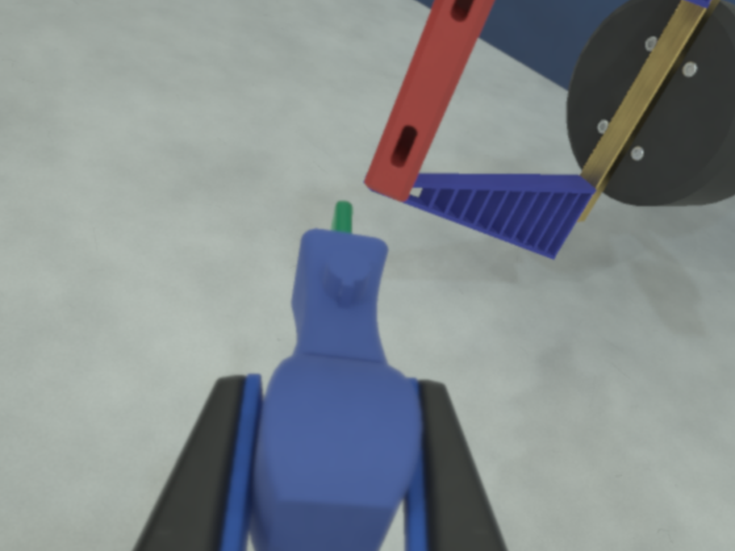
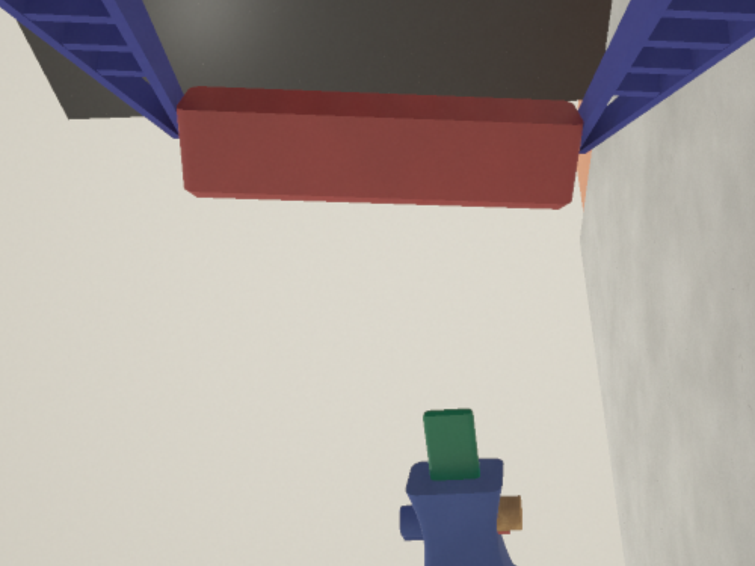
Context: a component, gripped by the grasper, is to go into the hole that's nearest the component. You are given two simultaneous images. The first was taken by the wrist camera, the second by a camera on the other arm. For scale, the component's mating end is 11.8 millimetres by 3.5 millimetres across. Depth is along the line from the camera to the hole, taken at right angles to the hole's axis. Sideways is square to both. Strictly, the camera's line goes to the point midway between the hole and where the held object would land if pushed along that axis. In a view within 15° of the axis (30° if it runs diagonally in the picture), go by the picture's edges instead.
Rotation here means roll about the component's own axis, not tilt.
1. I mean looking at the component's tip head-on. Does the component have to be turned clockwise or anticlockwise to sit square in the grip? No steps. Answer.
clockwise
